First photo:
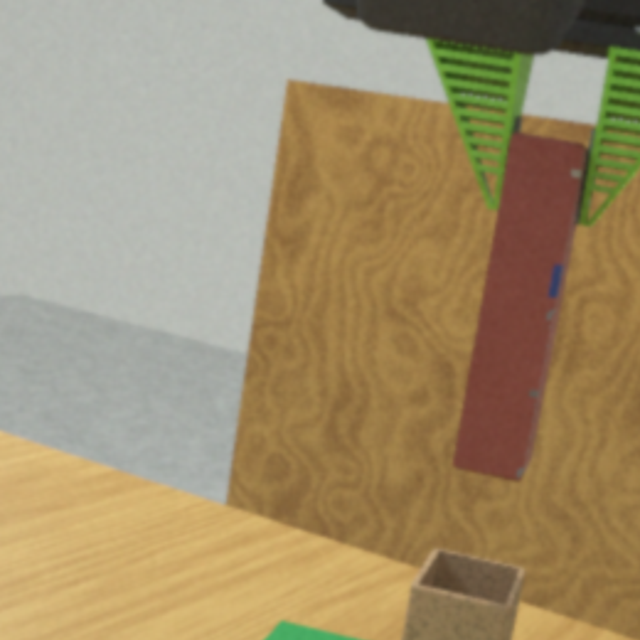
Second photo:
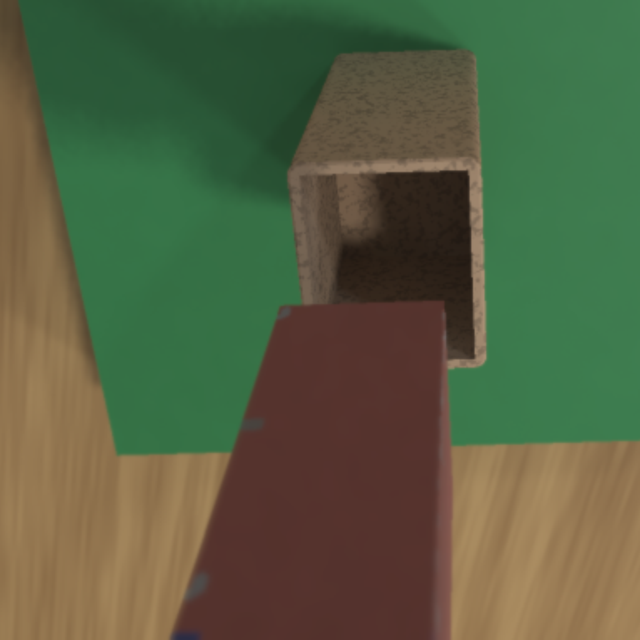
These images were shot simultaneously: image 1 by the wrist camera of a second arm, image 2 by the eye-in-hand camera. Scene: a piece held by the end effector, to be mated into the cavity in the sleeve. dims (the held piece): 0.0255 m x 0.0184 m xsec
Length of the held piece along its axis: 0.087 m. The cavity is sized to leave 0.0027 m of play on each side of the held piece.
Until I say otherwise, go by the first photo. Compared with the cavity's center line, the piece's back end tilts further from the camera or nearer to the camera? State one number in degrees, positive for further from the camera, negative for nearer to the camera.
0
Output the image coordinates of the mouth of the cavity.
[470, 576]
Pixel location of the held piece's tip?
[492, 465]
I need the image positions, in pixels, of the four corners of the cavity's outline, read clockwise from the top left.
[439, 550], [519, 568], [505, 605], [417, 584]
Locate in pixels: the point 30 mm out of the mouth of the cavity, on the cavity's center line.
[490, 471]
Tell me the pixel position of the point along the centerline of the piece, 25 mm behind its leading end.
[509, 375]
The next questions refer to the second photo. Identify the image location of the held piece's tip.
[371, 393]
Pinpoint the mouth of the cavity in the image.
[390, 271]
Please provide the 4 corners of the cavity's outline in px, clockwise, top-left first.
[299, 175], [468, 169], [475, 359], [319, 363]
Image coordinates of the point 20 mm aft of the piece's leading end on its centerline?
[355, 505]
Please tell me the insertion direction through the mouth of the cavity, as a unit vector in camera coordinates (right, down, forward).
[-0.01, -0.43, 0.90]
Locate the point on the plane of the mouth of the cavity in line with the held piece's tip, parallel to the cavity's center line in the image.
[388, 271]
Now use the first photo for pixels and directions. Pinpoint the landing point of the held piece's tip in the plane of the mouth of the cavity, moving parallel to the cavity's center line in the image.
[472, 576]
